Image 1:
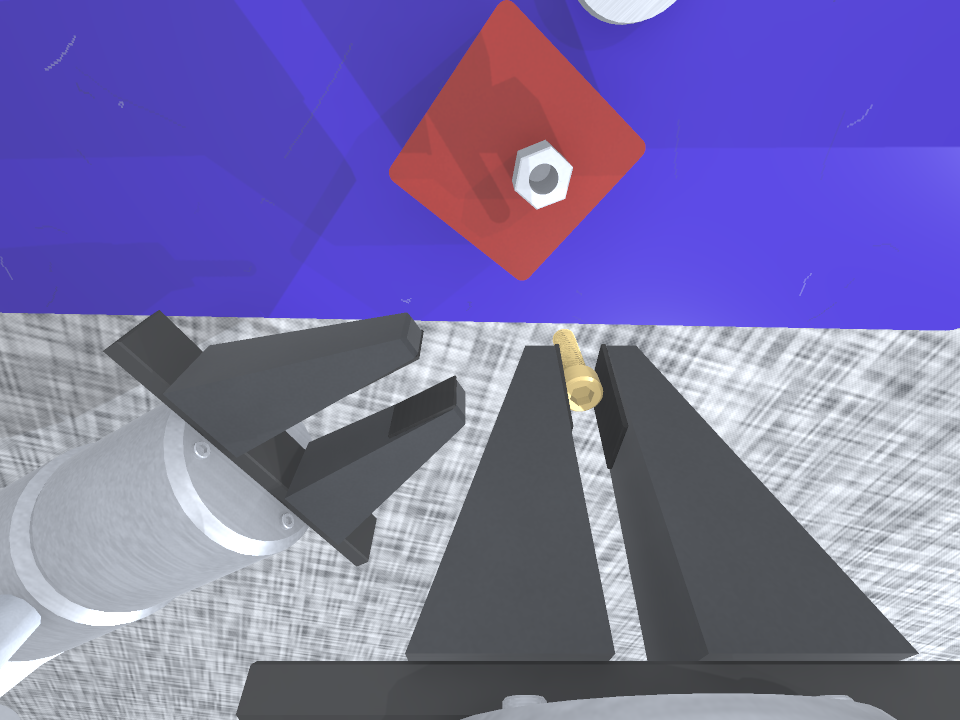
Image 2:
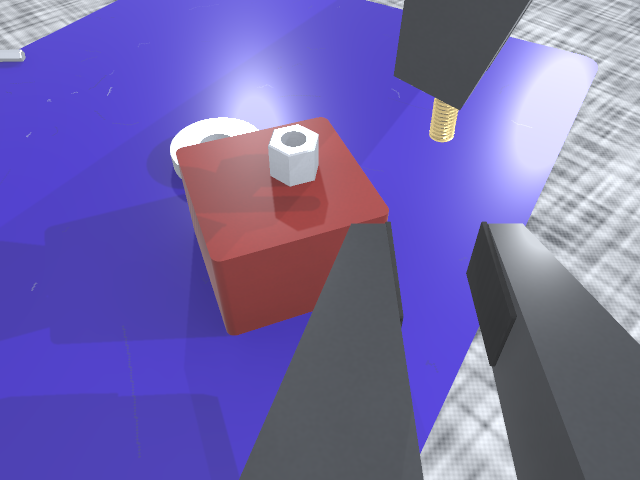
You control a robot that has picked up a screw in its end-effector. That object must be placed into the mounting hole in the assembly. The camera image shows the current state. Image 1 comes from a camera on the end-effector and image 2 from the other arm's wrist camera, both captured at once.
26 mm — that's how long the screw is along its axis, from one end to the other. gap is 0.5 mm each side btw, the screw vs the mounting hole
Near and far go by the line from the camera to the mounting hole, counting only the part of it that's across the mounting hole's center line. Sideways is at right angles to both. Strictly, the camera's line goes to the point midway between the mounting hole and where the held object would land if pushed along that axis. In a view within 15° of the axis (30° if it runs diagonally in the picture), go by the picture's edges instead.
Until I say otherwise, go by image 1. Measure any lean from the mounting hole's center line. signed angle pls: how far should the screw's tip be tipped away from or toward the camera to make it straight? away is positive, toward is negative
-2.0°
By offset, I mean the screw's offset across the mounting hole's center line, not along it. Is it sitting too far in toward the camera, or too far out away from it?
Too far out away from it
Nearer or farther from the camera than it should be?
farther
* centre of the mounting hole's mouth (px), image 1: (543,179)
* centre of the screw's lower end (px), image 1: (563,338)
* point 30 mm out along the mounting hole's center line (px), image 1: (562,214)
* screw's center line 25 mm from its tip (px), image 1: (580,392)
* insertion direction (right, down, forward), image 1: [0.00, -0.54, 0.84]
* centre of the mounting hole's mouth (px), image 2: (293,138)
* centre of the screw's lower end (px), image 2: (441,135)
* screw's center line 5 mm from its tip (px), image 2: (444,117)
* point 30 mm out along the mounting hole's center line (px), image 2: (289,32)
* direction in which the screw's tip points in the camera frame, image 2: [0.03, 0.69, 0.73]
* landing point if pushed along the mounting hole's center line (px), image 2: (433,169)
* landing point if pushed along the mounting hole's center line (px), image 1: (557,319)
